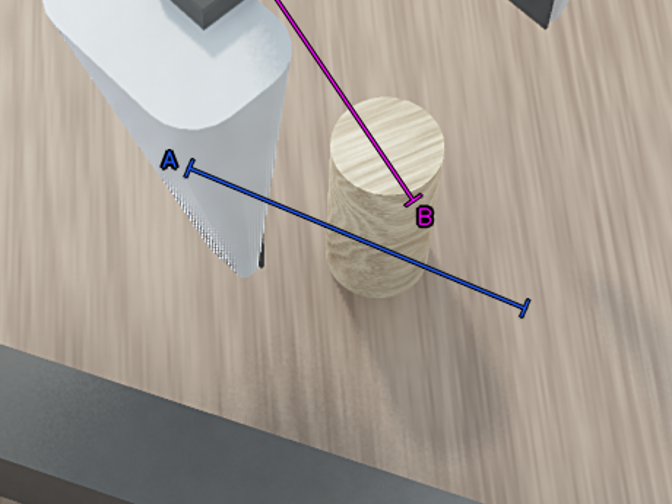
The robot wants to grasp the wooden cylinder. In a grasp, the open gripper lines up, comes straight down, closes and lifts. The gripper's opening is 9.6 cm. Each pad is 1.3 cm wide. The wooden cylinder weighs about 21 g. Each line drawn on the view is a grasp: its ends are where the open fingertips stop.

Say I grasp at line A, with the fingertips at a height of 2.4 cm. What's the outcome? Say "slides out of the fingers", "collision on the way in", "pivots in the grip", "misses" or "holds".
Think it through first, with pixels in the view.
Open fingertips: (189, 168) and (524, 308)
Way in: clear.
The fingers overlap it by 3.3 cm from their tips.
Width at the pads: 2.6 cm
Once gripped, the pads press on it about 25° from head-on.
Weight: about 21 g
Center of mass: (381, 201), 1.0 cm horizontally from the middle of where it's gripped
The pads can hold that.
Answer: holds
